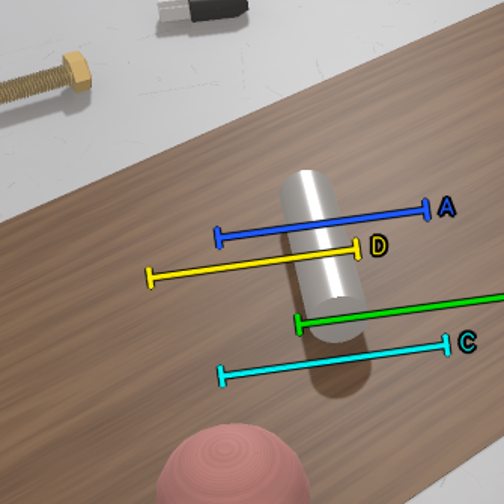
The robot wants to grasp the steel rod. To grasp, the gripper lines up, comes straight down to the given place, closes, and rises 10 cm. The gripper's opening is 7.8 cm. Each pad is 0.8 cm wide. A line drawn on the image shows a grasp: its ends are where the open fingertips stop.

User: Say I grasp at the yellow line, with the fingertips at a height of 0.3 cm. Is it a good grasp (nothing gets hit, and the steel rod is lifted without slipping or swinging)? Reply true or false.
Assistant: true
